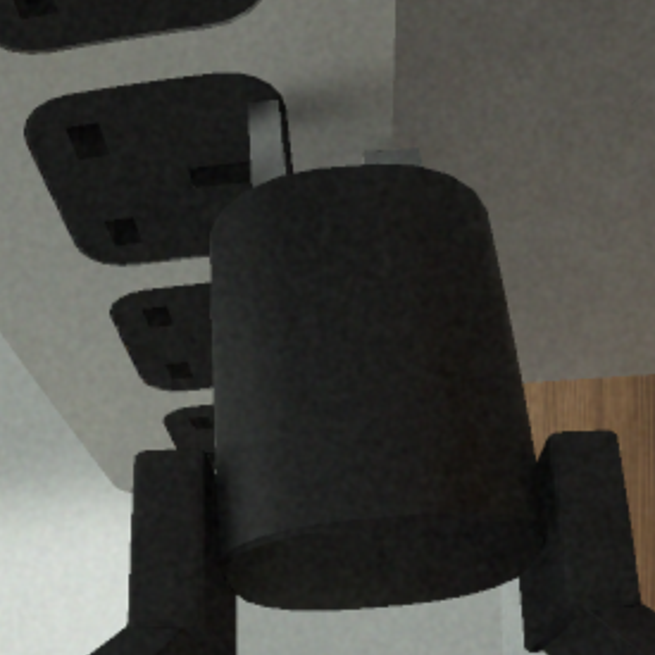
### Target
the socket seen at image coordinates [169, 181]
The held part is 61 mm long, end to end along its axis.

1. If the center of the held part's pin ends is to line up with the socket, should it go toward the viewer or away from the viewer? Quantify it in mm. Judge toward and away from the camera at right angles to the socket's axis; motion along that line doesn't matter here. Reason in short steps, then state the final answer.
Tip at (338, 160), socket at (169, 181)
Gap along the axis ≈ 0.3 mm
Pushed straight in, it lands at (338, 158)
Its miss has a component of 12.1 px toward the viewer
Scale that way ≈ 4.38 px/mm
Offset = 12.1 / 4.38 = 2.8 mm
So: 2.8 mm away

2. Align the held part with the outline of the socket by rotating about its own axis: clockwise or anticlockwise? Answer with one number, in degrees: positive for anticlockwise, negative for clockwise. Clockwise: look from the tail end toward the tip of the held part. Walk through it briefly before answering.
Across its tip, its midline runs from (259, 167) to (417, 154)
Matched to the socket, that would run from (259, 167) to (417, 155)
So it's rolled about 0°
So: 0

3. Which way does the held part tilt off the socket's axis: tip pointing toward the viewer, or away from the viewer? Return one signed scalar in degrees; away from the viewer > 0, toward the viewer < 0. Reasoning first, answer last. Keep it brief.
Tip at (338, 160)
50 mm back along its center line: (375, 485)
If it were straight, that would be at (376, 486)
The difference has a component of 1.2 px toward the viewer
At about 2.96 px/mm, that's 1.2 / 2.96 = 0.4 mm
Its tail end leans asin(0.4 / 50) = 0° that way
So: 0

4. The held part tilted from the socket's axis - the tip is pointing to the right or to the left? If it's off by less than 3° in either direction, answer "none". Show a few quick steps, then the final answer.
Tip at (338, 160)
50 mm back along its center line: (375, 485)
If it were straight, that would be at (376, 486)
The difference has a component of 1.9 px to the left
At about 8.39 px/mm, that's 1.9 / 8.39 = 0.2 mm
Its tail end leans asin(0.2 / 50) = 0° that way
So: none

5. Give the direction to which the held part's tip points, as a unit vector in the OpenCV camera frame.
[-0.06, -0.94, 0.34]

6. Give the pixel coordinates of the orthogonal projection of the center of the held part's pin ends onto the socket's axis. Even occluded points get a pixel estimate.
(169, 182)

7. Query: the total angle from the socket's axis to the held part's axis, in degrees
1
